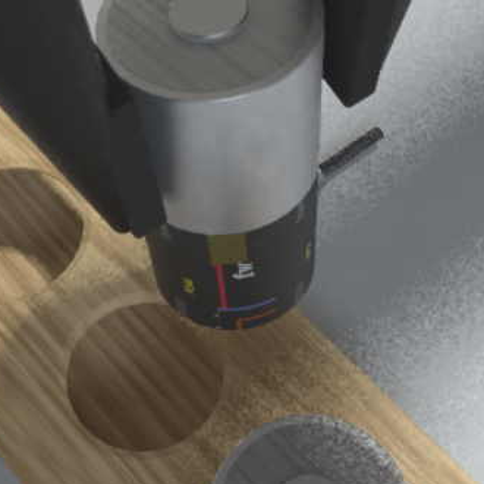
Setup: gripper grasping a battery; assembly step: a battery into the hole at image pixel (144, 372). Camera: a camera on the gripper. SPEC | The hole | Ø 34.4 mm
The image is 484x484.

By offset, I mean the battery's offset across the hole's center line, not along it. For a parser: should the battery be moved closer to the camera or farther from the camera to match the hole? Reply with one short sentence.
It should be moved closer to the camera.

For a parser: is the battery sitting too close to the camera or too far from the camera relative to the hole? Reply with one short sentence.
It is too far from the camera.

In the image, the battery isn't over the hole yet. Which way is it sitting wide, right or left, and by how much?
Right, 23 mm

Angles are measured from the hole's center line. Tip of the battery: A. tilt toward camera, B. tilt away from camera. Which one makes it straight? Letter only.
B

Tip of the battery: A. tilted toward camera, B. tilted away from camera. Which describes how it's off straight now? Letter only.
A

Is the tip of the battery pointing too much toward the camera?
Yes
